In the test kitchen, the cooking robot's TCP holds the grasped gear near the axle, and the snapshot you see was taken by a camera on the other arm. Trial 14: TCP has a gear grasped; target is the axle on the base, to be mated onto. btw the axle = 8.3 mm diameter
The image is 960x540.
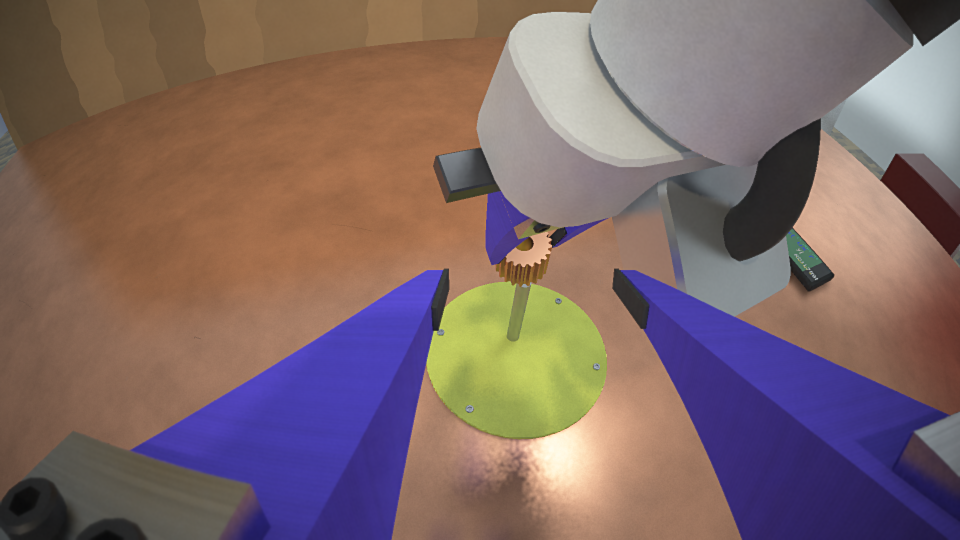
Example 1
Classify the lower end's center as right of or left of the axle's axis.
left

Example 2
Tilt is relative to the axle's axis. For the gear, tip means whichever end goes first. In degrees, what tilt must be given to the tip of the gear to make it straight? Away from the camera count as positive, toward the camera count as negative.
-10.8°

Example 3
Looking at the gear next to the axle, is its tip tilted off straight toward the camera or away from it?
Its tip is tilted off away from the camera.

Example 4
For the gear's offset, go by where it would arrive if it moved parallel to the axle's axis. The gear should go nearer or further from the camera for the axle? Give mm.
Further, 10 mm.

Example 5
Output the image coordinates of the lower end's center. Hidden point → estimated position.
[521, 263]

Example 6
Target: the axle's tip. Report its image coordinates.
[524, 281]

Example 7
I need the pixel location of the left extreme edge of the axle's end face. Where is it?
[517, 280]

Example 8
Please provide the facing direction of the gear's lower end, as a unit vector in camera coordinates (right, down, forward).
[0.01, 0.53, 0.85]

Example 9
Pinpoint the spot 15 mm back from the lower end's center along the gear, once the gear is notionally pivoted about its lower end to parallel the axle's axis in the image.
[524, 242]

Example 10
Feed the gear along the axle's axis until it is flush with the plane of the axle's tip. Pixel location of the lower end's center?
[515, 293]

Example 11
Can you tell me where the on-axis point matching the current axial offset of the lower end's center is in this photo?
[530, 252]
